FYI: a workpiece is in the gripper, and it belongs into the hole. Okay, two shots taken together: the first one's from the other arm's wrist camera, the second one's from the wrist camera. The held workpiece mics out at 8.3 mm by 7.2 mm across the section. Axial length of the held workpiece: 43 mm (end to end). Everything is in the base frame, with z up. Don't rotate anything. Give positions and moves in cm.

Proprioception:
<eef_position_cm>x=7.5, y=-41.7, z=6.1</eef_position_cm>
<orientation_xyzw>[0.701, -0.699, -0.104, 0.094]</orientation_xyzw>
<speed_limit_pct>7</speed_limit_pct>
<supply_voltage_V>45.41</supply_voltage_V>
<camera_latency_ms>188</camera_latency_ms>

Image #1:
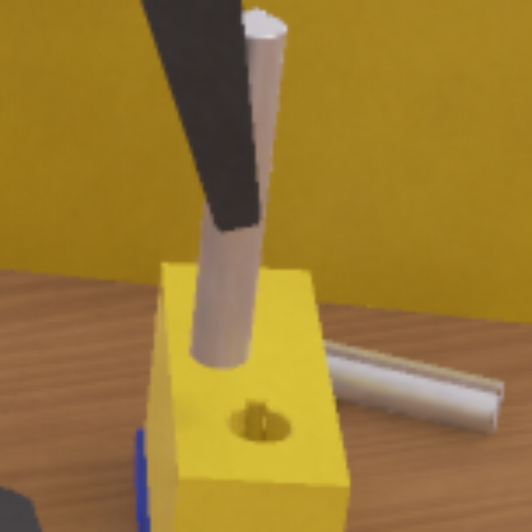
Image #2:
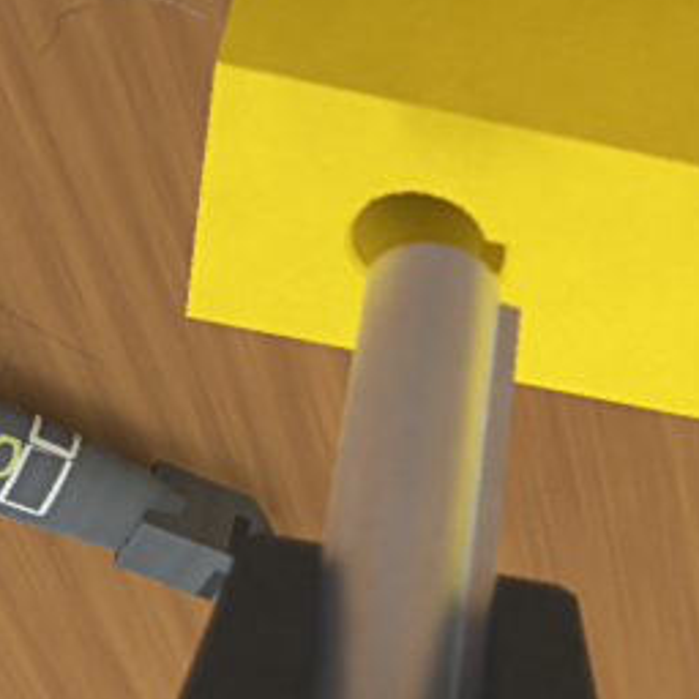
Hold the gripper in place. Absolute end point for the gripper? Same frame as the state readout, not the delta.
x=7.5, y=-41.7, z=6.1
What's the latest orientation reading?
[0.701, -0.699, -0.104, 0.094]
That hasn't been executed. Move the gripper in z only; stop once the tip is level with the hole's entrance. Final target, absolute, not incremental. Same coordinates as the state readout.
x=7.5, y=-41.7, z=5.2
